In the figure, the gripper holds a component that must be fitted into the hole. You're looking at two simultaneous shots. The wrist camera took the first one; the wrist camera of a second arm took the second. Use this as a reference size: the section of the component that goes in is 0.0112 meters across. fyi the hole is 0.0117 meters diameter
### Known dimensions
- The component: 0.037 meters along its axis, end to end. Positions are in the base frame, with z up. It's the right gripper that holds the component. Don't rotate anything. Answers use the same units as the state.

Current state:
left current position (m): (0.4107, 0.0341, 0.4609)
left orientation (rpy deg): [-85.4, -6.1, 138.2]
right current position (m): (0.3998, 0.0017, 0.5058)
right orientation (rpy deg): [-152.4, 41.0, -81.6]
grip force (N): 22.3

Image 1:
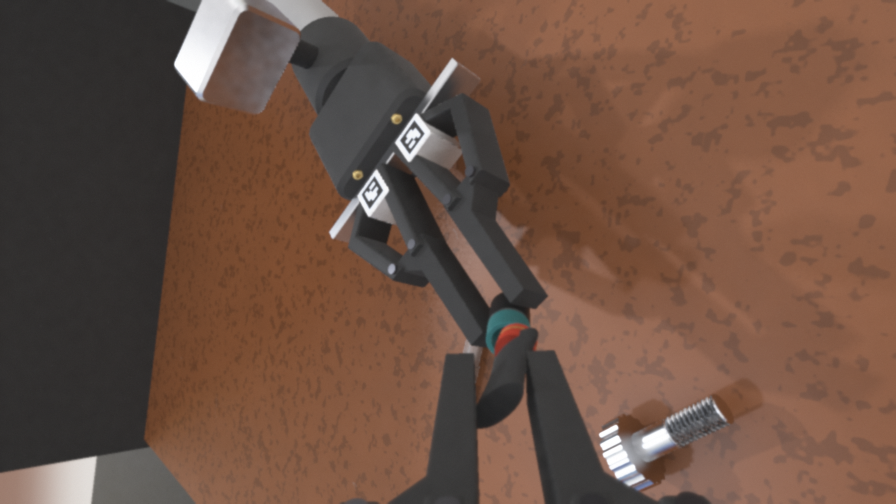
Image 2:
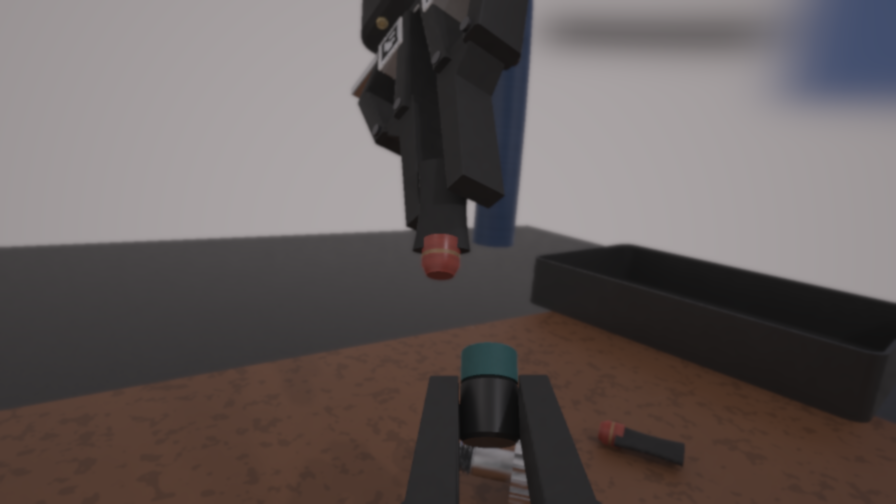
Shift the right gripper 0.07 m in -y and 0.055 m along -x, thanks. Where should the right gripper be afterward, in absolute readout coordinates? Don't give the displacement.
(0.3448, -0.0683, 0.5058)
